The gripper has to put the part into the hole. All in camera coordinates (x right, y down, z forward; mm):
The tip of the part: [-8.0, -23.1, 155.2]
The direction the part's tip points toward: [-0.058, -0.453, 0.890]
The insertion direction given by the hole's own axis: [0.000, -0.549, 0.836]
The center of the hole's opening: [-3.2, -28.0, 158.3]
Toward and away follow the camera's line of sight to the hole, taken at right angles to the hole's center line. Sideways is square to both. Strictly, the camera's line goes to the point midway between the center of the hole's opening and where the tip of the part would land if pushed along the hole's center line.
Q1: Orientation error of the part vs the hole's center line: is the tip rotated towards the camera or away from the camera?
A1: away
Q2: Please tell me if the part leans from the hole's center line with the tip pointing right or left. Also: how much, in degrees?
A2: left, 2.8 degrees
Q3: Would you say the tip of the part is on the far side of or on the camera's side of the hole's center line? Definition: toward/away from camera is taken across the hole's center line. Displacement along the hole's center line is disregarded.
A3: far side
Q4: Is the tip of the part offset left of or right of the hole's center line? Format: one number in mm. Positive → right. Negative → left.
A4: -4.6
